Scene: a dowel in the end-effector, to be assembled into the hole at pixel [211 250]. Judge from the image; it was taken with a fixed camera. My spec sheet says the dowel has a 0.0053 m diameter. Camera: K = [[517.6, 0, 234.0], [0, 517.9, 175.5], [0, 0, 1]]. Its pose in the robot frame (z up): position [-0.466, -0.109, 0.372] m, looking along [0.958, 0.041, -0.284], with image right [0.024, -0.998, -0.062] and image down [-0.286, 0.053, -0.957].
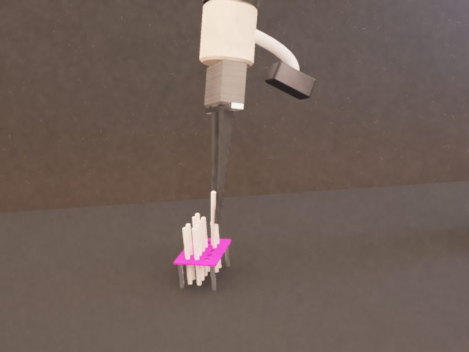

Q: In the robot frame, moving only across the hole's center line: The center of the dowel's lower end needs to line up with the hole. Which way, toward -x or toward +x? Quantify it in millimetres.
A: Hard to tell from this view: somewhere between 2.0 mm -x and 9.0 mm +x. I'd look again from closer, or from another side.
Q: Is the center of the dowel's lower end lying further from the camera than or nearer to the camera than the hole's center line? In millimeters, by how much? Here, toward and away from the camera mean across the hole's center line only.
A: Can't tell exactly from this view: probably between 9.0 mm nearer and 3.0 mm further. I'd look again from closer, or from another side.
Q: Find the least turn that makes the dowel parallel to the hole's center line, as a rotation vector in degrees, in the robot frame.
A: [-5, 11, 0]
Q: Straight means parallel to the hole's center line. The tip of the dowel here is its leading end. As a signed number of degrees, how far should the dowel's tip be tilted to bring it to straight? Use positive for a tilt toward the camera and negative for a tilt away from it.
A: +11°
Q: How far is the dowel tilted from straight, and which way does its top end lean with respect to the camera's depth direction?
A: 11 degrees, top end toward the camera
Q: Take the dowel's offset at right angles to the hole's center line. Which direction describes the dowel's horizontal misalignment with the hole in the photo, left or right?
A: Right
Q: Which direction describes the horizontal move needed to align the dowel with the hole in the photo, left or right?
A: Left
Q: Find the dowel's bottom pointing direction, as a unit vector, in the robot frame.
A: [0.19, 0.09, -0.98]
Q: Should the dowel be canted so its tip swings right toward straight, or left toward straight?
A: Right
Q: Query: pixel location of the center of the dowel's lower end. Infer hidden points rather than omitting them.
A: (213, 245)
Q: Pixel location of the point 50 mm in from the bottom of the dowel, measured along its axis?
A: (213, 207)
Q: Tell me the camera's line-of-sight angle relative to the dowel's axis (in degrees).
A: 55°
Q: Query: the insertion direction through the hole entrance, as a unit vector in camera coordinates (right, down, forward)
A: [0.06, 0.96, 0.28]
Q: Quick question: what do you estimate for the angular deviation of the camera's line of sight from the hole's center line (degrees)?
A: 66°
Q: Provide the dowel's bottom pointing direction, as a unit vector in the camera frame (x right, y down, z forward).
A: [-0.02, 0.89, 0.46]
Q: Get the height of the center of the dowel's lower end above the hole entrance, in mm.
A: 9.2 mm
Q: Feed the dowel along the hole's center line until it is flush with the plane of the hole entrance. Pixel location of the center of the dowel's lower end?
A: (213, 252)
